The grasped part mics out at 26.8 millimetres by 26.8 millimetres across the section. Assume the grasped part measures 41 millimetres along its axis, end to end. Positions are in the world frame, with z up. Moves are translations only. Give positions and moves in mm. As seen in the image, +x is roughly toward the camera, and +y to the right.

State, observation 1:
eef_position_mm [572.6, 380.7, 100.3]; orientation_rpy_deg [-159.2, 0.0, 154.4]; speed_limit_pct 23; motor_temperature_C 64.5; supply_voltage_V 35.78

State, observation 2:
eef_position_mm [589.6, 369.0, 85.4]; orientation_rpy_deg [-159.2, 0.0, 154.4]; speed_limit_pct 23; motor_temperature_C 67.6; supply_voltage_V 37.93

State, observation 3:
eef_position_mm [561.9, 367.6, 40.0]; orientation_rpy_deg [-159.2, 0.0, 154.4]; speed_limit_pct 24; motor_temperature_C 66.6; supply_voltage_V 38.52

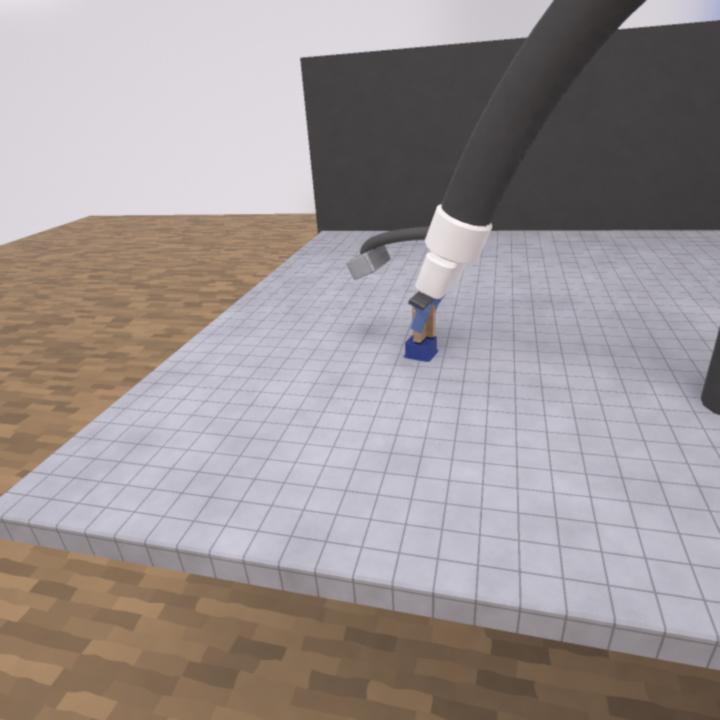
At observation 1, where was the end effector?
[572.6, 380.7, 100.3]
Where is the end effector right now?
[561.9, 367.6, 40.0]
